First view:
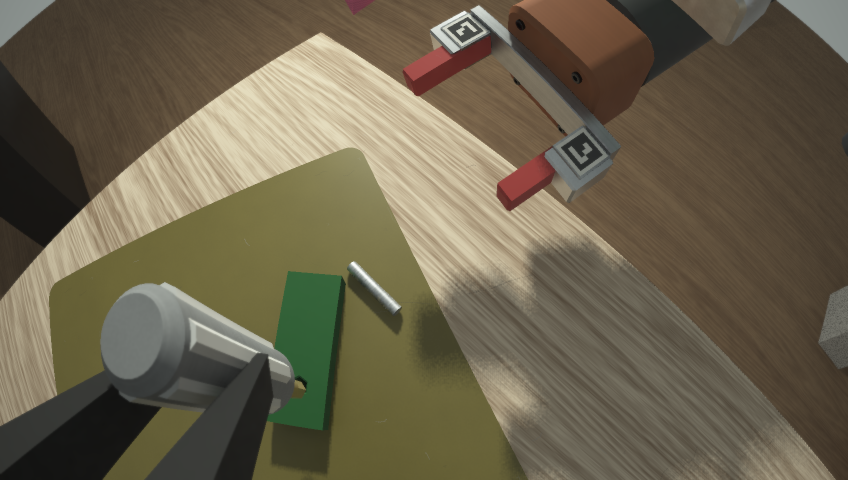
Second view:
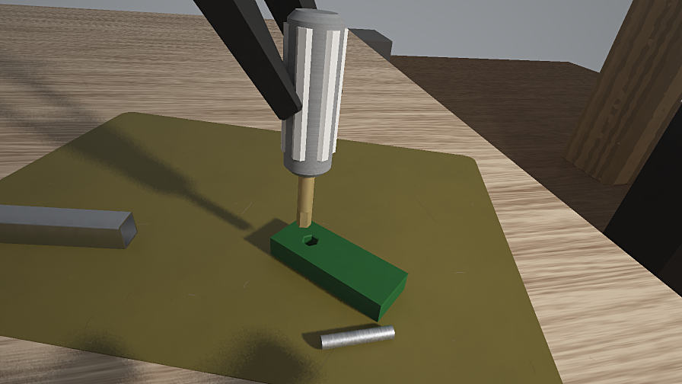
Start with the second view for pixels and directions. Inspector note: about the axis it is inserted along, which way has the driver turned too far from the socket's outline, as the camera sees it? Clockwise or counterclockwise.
clockwise

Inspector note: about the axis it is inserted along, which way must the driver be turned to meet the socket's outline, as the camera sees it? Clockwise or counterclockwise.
counterclockwise

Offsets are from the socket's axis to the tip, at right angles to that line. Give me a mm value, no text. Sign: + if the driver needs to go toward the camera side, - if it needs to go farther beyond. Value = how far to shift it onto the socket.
-1.3

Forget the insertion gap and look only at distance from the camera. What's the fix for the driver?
Move it away from the camera.

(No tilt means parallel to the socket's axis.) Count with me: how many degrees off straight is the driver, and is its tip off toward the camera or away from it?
2 degrees, toward the camera.

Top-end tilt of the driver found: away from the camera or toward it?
The top end is tilted 2° away from the camera.

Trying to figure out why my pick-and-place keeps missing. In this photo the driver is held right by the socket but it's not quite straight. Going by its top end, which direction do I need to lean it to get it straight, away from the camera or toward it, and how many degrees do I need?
Toward the camera, 2°

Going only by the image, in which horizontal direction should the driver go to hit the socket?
Rightward

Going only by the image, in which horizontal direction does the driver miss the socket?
Leftward

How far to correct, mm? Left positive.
-4.0 mm
